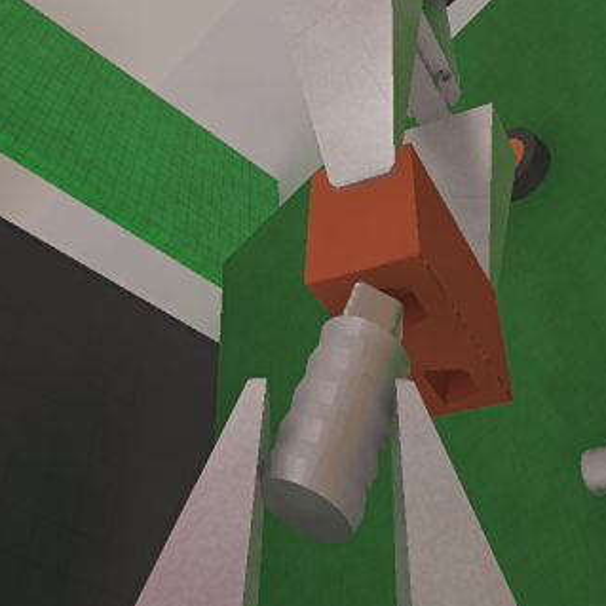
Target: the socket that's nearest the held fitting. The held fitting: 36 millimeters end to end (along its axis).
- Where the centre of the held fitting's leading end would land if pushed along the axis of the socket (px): (379, 280)
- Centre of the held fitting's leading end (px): (380, 312)
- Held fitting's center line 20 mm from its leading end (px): (342, 411)

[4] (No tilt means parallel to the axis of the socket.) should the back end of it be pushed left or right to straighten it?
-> right

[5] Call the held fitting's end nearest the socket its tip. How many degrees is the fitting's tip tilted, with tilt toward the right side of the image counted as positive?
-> 20.2°

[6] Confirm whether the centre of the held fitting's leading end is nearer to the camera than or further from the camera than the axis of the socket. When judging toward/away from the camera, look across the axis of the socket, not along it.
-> Nearer

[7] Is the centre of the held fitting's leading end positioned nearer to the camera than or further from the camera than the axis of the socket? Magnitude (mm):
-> Nearer, 9.6 mm
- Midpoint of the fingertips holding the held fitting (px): (330, 395)
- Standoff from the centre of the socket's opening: 7.1 mm
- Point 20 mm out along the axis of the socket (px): (402, 404)

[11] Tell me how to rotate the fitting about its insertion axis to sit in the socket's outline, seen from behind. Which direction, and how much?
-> Counterclockwise, 23.5 degrees
